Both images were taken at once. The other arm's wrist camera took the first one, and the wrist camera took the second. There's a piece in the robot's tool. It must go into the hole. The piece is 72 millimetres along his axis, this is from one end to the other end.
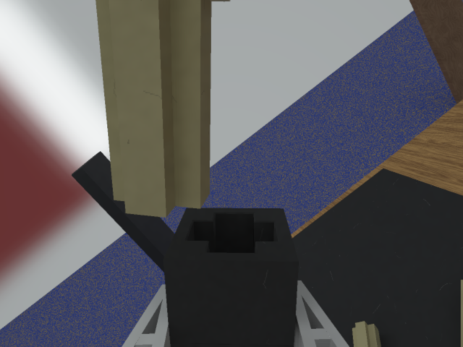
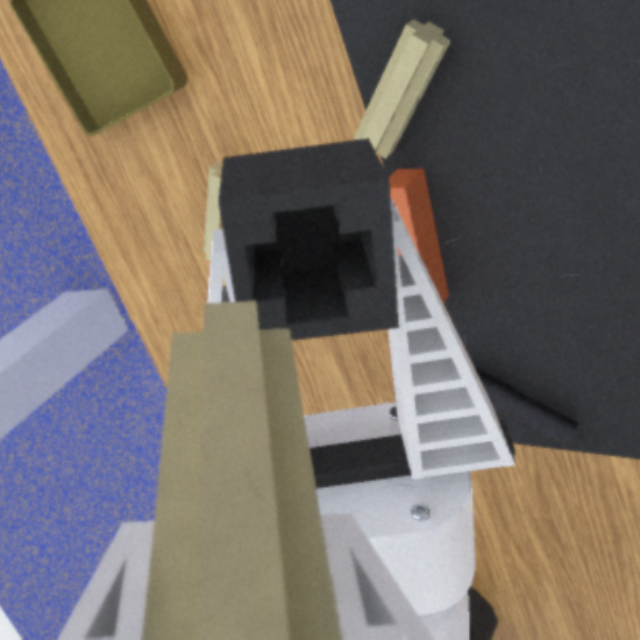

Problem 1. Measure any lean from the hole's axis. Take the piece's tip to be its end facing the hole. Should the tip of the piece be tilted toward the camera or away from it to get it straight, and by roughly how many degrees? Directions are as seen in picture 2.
Away from the camera, 2°

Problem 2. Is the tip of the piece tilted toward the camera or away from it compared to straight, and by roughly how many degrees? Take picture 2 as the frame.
Toward the camera, 2°

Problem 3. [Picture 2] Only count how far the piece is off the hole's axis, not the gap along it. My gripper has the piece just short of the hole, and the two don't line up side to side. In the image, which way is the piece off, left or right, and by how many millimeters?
Left, 16.2 mm

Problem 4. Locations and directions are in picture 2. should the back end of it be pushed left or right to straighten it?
left

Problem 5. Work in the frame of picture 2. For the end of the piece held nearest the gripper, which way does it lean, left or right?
right

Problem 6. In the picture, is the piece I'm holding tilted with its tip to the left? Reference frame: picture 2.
Yes

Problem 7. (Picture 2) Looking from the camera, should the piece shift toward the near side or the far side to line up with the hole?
Near side

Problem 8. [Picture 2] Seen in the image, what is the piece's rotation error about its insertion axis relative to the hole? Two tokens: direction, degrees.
clockwise 7
